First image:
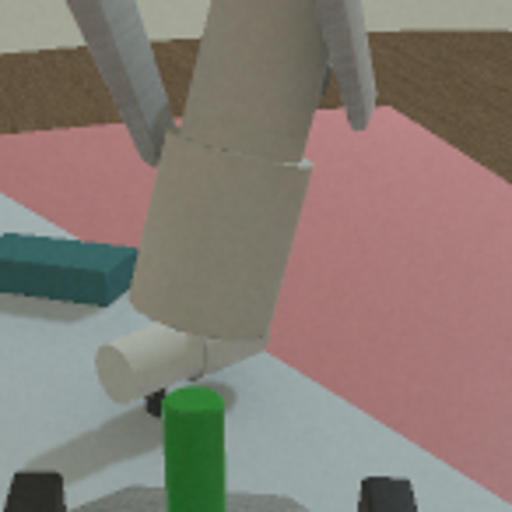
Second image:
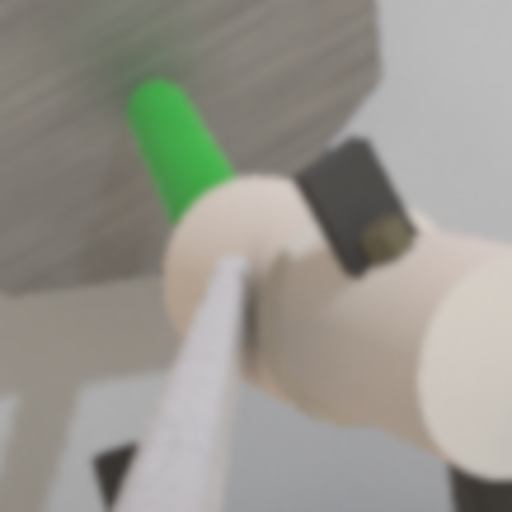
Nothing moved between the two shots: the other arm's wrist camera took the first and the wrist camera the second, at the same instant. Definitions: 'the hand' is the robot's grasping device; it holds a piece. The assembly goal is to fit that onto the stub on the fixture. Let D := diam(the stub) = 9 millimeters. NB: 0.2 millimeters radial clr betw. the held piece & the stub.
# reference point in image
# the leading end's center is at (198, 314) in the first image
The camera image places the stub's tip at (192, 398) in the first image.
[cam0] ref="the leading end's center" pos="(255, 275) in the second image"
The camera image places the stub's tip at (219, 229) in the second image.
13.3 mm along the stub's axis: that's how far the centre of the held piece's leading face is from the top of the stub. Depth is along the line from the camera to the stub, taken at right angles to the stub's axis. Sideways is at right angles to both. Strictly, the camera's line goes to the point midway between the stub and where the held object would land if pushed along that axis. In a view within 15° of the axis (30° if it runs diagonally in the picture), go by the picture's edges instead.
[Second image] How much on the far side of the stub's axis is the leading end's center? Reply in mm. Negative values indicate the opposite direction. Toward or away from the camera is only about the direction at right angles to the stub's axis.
1.0
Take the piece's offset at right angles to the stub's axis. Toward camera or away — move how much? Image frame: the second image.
1.0 mm toward the camera.
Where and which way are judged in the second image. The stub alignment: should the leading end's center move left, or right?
left
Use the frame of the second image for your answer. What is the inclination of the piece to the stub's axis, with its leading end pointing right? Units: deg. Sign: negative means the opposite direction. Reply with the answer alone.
-16
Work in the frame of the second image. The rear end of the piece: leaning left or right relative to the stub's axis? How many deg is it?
16° right
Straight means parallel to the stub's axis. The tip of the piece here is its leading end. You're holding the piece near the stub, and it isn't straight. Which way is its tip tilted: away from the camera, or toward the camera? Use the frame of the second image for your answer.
away
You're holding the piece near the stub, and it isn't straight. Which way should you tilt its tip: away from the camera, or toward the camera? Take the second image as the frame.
toward
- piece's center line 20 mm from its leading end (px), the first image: (234, 171)
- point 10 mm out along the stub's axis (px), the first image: (190, 334)
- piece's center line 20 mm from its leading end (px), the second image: (346, 307)
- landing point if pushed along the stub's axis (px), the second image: (231, 232)
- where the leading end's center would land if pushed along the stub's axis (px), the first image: (201, 401)
